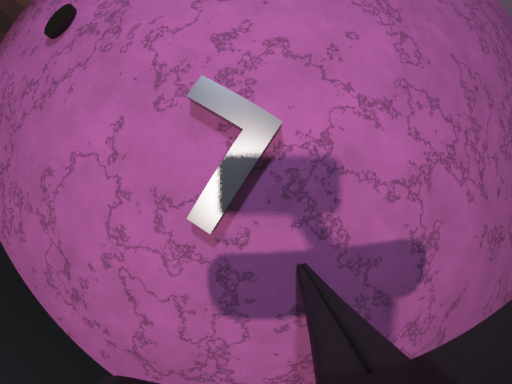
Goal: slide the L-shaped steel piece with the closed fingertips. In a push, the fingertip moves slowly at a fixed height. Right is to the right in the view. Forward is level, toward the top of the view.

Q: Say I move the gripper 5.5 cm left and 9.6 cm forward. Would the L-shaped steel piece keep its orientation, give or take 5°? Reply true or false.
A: true
